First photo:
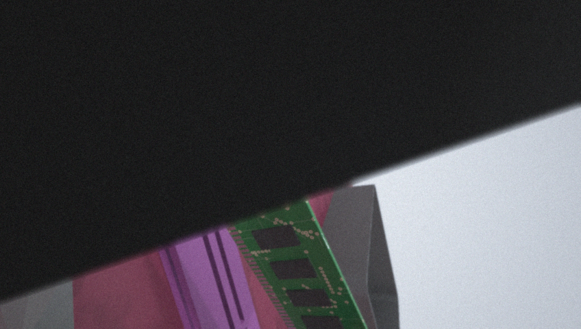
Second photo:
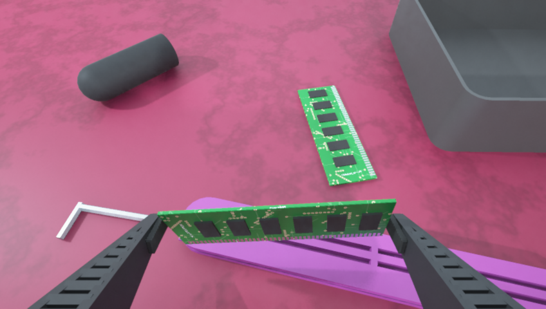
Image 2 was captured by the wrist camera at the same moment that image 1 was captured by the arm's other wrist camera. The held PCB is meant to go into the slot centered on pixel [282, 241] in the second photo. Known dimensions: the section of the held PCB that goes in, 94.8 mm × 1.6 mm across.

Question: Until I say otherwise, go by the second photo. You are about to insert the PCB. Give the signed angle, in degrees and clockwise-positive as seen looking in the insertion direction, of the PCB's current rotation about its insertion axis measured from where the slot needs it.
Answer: -13°
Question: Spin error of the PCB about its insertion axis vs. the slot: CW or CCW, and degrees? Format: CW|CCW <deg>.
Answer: CCW 13
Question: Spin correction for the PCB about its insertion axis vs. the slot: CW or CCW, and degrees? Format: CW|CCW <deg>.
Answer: CW 13
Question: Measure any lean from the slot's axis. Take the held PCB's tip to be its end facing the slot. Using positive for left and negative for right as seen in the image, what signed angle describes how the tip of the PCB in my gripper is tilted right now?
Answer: -7°
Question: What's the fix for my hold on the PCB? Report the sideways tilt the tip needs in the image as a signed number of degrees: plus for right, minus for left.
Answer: -7°
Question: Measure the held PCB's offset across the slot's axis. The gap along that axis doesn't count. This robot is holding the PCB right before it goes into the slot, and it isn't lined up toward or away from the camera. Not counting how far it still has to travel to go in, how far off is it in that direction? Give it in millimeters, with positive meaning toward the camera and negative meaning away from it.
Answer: +7 mm
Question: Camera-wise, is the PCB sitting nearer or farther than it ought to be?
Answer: nearer
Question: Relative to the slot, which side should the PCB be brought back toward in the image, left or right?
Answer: Right
